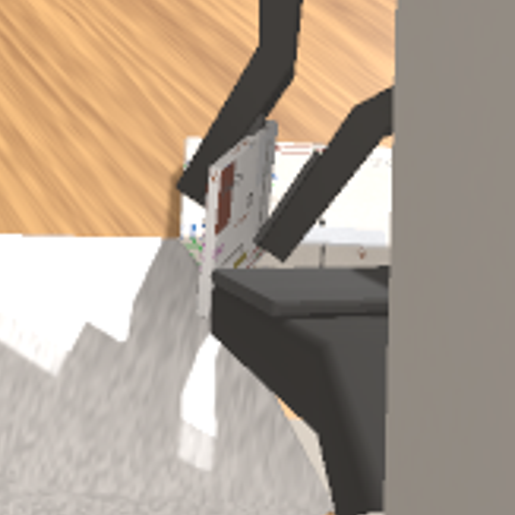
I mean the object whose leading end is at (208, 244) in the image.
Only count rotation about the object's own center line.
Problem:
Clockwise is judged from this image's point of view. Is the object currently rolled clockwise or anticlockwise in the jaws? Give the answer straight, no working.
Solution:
Anticlockwise

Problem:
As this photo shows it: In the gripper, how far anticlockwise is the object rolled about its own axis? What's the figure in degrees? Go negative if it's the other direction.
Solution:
26

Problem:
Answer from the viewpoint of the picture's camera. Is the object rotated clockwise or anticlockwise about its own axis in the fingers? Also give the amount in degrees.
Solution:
Anticlockwise, 26°

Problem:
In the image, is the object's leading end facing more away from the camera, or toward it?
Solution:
Toward

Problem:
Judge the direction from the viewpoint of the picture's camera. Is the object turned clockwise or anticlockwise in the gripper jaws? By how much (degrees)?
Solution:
Anticlockwise, 26°
